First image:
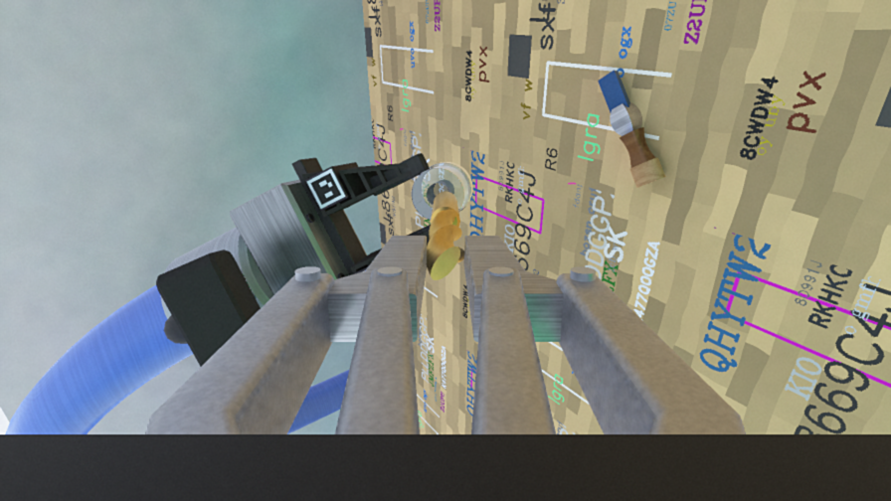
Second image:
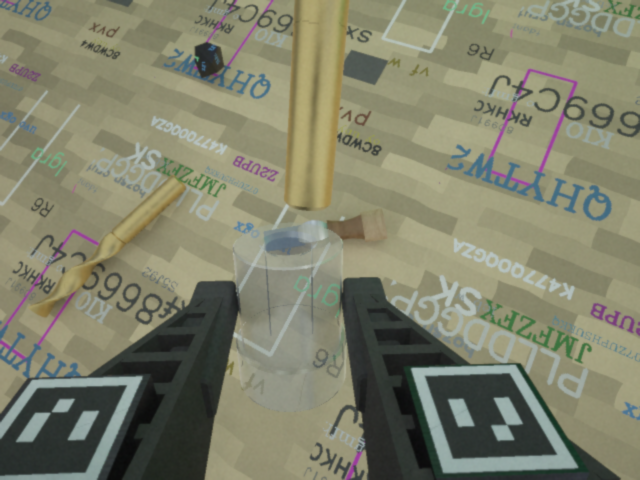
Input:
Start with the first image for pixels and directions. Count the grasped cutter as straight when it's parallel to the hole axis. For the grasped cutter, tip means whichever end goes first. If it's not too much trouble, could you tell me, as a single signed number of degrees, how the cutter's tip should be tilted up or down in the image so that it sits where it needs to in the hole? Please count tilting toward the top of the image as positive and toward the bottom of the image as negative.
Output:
-2°
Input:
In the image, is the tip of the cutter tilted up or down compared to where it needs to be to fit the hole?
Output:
up
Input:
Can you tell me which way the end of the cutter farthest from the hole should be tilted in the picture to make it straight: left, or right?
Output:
Left
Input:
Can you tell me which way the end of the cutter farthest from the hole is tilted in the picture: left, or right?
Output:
Right
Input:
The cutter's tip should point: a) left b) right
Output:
b
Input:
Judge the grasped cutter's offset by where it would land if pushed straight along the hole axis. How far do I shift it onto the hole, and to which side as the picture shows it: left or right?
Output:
4.8 mm to the left
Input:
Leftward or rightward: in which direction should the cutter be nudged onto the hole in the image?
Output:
Leftward
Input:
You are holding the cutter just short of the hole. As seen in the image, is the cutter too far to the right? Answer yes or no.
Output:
Yes
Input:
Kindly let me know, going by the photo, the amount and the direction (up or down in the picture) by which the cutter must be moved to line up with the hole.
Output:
Up, 2.8 mm
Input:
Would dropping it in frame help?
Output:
No
